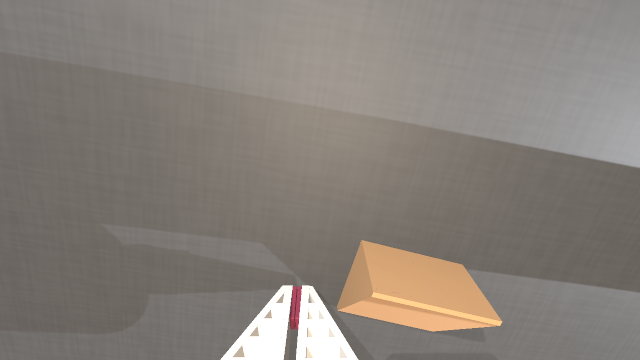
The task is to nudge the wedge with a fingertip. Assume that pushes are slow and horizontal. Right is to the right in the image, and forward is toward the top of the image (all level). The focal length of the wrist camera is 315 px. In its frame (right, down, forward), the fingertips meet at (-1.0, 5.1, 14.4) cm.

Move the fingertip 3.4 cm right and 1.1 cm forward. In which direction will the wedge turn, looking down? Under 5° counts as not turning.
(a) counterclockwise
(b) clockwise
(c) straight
b

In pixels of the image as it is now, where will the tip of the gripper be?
(374, 272)

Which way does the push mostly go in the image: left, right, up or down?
right

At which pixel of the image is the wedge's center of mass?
(408, 294)
